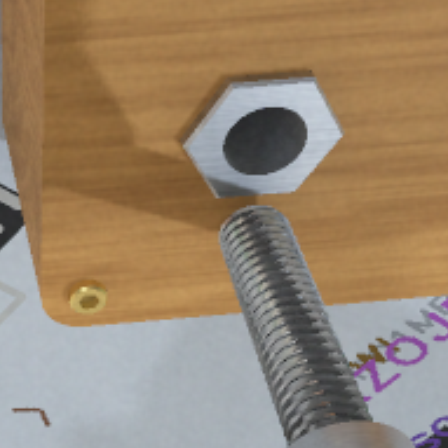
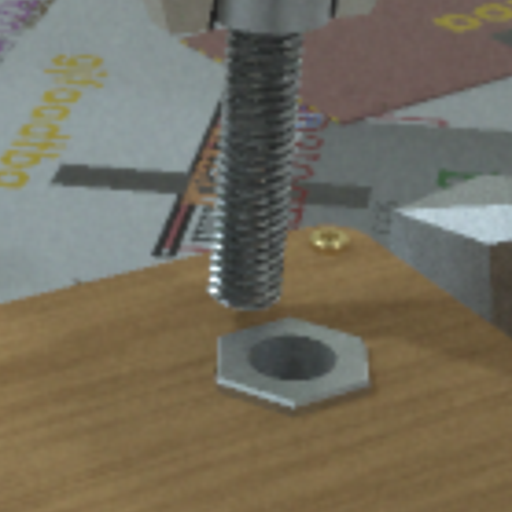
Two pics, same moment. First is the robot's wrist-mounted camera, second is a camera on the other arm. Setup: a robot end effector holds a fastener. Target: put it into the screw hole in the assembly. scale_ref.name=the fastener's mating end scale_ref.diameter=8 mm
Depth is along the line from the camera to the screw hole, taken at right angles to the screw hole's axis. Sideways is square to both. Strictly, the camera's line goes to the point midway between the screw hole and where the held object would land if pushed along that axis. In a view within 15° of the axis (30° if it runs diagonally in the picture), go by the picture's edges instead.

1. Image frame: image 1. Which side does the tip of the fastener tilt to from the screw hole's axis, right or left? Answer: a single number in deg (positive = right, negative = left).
3.2

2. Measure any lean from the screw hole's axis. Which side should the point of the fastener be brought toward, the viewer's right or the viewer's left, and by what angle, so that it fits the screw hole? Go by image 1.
The viewer's left, 3.2°

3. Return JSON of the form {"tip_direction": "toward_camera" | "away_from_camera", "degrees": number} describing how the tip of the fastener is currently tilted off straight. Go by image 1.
{"tip_direction": "away_from_camera", "degrees": 1.9}

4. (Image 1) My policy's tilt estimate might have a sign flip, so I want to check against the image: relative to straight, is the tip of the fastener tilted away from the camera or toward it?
The tip is tilted away from the camera.

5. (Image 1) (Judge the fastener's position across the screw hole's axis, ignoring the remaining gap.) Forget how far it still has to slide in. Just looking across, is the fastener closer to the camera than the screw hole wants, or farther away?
farther away

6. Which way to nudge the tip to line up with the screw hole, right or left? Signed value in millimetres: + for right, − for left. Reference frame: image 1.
5

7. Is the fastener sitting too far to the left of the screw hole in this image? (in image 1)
Yes
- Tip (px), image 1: [252, 230]
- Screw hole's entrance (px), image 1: [265, 141]
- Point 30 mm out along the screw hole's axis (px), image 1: [380, 349]
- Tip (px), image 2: [244, 295]
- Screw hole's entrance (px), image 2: [292, 357]
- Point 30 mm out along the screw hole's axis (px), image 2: [299, 86]
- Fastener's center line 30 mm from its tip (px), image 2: [265, 29]
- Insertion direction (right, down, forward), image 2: [0.02, 0.90, 0.44]
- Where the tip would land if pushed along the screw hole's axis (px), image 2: [244, 310]
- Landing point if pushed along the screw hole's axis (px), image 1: [247, 220]

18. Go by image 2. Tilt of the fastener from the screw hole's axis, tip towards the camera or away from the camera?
Towards

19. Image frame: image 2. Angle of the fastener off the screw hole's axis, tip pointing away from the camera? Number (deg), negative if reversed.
-1.7
